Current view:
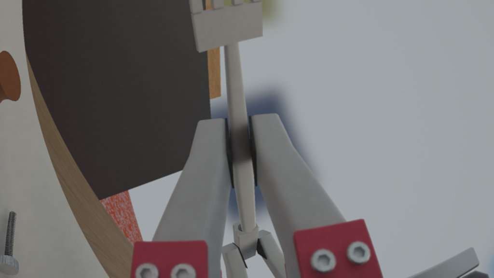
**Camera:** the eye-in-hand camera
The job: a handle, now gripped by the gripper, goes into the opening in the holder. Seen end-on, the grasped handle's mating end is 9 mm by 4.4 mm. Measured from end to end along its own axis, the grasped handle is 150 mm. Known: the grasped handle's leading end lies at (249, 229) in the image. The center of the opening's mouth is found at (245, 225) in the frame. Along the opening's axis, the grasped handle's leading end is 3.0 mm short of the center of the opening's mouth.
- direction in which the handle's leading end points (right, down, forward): [0.05, 0.71, 0.70]
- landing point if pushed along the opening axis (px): (248, 231)
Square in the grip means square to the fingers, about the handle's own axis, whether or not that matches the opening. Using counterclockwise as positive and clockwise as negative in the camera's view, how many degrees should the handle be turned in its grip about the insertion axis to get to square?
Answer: -24°
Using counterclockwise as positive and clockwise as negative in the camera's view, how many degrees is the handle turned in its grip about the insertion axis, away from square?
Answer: +24°
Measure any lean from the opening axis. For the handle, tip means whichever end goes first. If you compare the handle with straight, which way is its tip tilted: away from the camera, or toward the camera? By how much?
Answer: Away from the camera, 2 degrees
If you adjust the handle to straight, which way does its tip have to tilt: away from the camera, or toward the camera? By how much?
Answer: Toward the camera, 2 degrees
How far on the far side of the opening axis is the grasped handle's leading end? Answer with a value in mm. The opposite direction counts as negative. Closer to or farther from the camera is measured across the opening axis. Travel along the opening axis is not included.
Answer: -3.9
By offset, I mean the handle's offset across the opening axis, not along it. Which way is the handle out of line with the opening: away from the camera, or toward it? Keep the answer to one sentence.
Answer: It is out of line toward the camera.
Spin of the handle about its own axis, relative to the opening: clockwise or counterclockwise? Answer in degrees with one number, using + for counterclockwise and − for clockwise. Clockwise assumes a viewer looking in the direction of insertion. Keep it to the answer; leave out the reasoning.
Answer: +3
